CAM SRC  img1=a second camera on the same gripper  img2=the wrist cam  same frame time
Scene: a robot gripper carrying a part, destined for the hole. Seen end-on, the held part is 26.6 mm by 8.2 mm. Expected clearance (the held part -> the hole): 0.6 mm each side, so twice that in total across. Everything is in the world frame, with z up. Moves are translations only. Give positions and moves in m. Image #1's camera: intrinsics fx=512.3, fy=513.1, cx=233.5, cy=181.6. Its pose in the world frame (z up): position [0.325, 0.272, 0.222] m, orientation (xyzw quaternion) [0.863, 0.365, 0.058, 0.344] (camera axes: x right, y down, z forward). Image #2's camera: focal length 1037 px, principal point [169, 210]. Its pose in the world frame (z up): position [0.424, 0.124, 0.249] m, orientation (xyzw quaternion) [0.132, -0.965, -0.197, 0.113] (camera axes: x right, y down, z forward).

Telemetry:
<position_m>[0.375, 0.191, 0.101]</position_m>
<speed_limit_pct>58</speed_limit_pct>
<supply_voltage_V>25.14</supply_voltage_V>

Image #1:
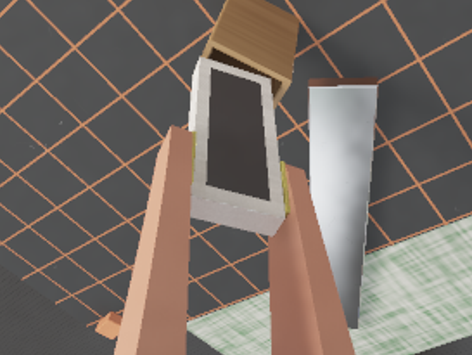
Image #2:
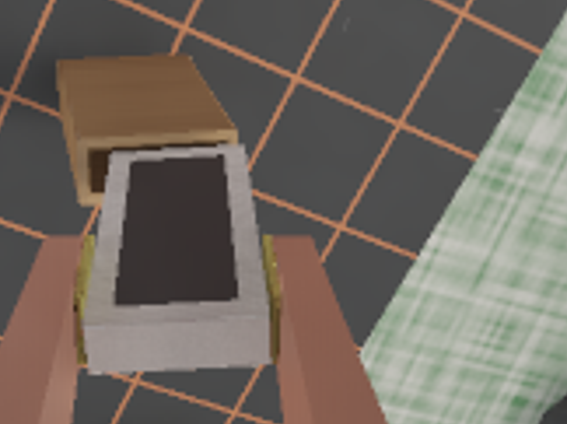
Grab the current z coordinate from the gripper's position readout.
0.101 m
